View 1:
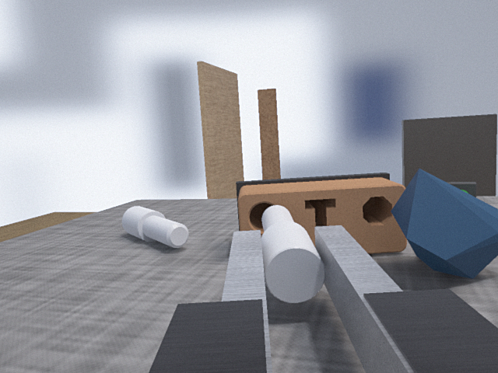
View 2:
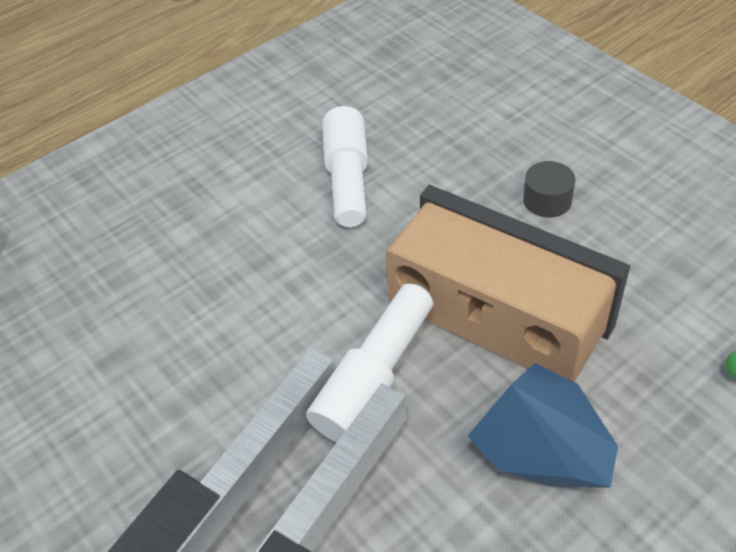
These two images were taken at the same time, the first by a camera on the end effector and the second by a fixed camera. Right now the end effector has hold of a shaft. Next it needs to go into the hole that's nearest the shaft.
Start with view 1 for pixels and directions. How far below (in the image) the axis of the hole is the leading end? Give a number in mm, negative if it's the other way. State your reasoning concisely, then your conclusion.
Leading end at x=276, y=218, hole at x=264, y=217
Gap along the axis ≈ 4.6 mm
Pushed straight in, it lands at x=275, y=216
Its miss has a component of 0.9 px up in the image
Scale that way ≈ 1.68 px/mm
Offset = 0.9 / 1.68 = 0.5 mm
So: -0.5

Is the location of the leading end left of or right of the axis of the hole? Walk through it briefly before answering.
Leading end at x=276, y=218, hole at x=264, y=217
Gap along the axis ≈ 4.6 mm
Pushed straight in, it lands at x=275, y=216
Its miss has a component of 11.4 px right
Scale that way ≈ 1.72 px/mm
Offset = 11.4 / 1.72 = 6.6 mm
So: Right

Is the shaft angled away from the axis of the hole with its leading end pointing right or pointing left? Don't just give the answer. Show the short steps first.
Leading end at x=276, y=218
50 mm back along its center line: x=286, y=250
If it were straight, that would be at x=282, y=242
The difference has a component of 4.3 px right
At about 2.23 px/mm, that's 4.3 / 2.23 = 1.9 mm
Its tail end leans asin(1.9 / 50) = 2° that way, so its leading end points left
So: Left

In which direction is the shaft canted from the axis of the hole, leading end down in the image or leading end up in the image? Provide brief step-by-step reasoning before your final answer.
Leading end at x=276, y=218
50 mm back along its center line: x=286, y=250
If it were straight, that would be at x=282, y=242
The difference has a component of 8.6 px down in the image
At about 2.16 px/mm, that's 8.6 / 2.16 = 4.0 mm
Its tail end leans asin(4.0 / 50) = 5° that way, so its leading end points up in the image
So: Up
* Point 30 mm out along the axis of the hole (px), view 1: x=266, y=230
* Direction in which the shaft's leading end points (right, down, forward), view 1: [-0.03, -0.21, 0.98]
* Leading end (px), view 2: x=419, y=293
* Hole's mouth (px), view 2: x=412, y=281
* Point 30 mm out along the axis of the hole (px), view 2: x=376, y=326
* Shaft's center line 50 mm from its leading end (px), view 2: x=362, y=378
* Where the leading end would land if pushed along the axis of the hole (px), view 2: x=424, y=286

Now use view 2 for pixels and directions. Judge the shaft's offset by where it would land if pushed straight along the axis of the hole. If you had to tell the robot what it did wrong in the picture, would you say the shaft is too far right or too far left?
I'd say it's too far right.

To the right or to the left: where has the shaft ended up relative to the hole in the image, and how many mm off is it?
To the right, 6.0 mm
